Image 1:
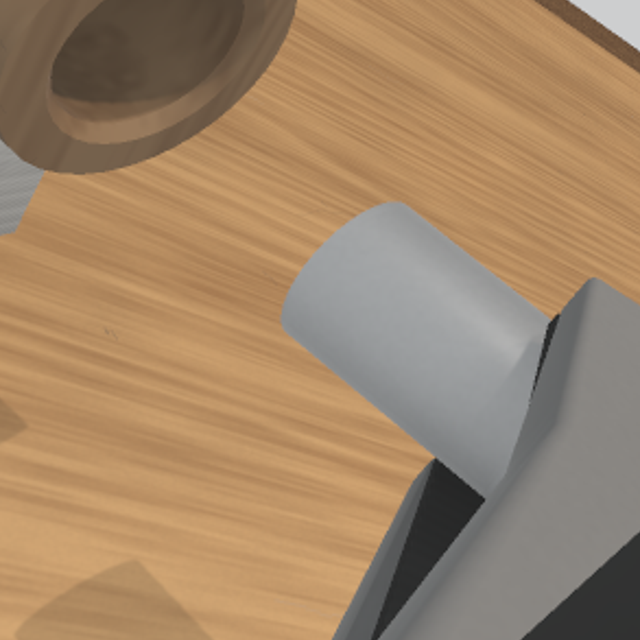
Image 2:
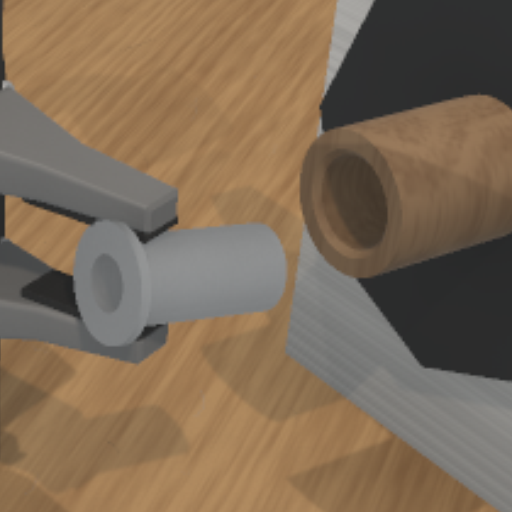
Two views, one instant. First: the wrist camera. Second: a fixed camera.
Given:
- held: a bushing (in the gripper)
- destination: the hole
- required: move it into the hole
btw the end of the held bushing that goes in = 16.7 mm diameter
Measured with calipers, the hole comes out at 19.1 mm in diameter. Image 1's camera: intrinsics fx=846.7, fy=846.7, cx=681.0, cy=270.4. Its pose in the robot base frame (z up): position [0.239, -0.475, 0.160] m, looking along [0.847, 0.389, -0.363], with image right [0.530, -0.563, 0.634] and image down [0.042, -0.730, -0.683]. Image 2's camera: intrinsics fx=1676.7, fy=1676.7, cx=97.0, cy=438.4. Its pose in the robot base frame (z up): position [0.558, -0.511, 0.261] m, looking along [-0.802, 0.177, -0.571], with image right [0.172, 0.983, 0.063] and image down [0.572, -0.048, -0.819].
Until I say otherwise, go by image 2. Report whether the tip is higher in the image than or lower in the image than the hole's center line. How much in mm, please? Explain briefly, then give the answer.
Tip at (259, 267), hole at (348, 204)
Gap along the axis ≈ 24.4 mm
Pushed straight in, it lands at (356, 238)
Its miss has a component of 35.2 px toward the bottom of the picture
Scale that way ≈ 5.16 px/mm
Offset = 35.2 / 5.16 = 6.8 mm
Answer: 6.8 mm lower
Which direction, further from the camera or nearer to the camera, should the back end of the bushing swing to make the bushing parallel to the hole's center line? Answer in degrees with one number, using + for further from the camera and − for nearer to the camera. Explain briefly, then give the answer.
If it were straight, the bushing would be seen about 54° from end-on
It's seen about 53° from end-on
Its back end leans 54 - 53 = 1° nearer to the camera, so its tip points further from the camera
Answer: 1
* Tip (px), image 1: (350, 269)
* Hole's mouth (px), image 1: (166, 55)
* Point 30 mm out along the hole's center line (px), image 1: (403, 278)
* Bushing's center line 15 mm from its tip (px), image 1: (466, 364)
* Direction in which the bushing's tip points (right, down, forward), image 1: [-0.79, -0.60, 0.11]
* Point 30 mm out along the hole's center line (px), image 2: (227, 238)
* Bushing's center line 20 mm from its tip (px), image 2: (171, 276)
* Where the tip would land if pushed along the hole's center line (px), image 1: (170, 101)
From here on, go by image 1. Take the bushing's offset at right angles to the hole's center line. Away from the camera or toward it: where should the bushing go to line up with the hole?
Toward it
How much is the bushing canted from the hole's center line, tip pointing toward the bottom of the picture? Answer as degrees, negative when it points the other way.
4
